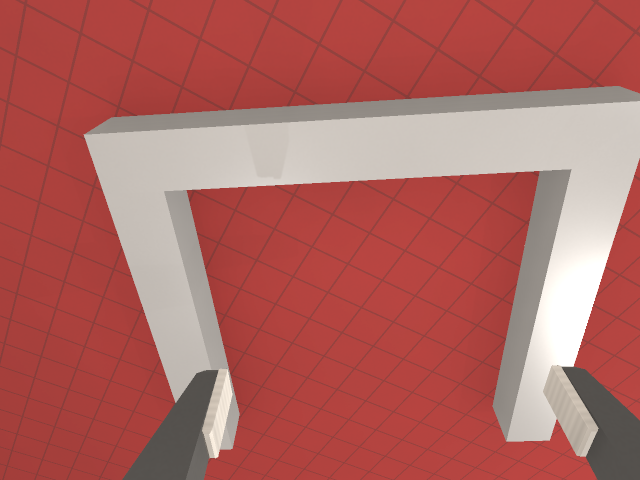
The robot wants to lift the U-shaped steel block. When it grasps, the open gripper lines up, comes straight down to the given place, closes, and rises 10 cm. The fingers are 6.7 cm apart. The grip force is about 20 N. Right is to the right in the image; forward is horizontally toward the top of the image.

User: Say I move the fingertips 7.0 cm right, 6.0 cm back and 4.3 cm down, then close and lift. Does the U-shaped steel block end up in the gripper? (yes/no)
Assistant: no

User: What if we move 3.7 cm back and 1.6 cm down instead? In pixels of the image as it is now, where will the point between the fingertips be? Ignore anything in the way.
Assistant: (370, 427)

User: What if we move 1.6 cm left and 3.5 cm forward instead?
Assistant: (307, 234)

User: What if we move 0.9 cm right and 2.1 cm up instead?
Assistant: (455, 475)
